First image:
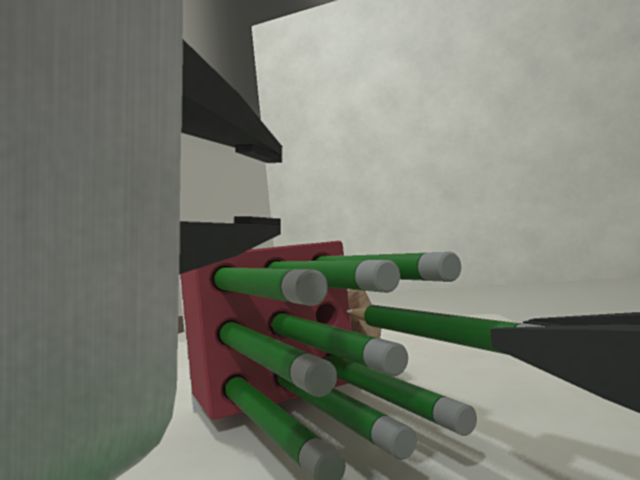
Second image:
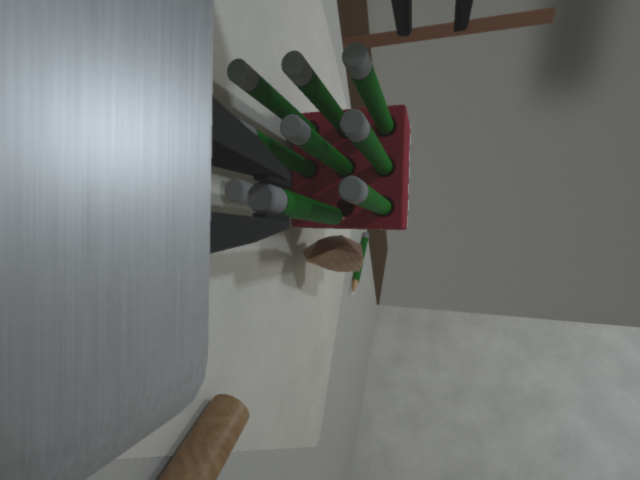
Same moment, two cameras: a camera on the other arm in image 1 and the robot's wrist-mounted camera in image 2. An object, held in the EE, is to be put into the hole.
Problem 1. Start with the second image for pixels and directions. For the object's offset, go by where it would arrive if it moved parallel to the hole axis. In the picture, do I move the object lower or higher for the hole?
Move it higher in the picture.
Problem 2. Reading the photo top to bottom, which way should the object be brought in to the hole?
Toward the top
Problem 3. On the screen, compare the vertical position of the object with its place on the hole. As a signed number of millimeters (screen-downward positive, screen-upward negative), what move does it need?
-10 mm
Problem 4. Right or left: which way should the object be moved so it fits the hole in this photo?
left
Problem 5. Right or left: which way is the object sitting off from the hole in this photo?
right
